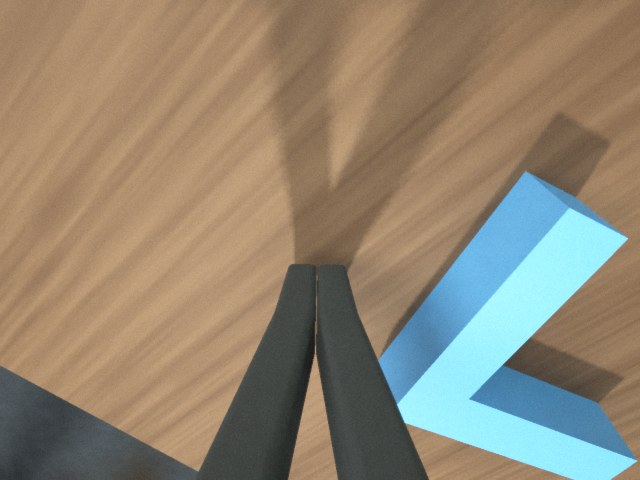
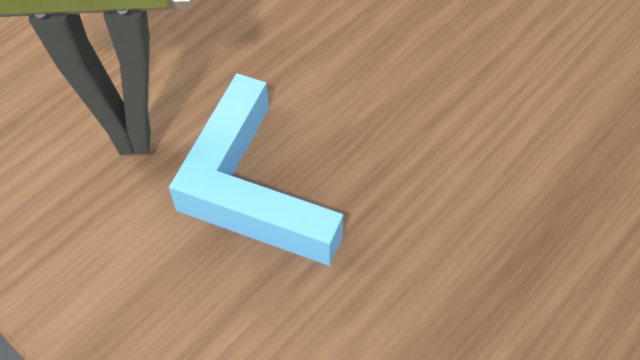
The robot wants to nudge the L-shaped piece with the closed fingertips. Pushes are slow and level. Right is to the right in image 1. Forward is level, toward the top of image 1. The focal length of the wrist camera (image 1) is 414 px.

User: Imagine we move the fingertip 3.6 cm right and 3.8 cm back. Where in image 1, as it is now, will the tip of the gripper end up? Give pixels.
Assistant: (426, 382)

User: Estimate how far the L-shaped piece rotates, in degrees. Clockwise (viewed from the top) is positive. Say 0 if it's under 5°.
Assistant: -20
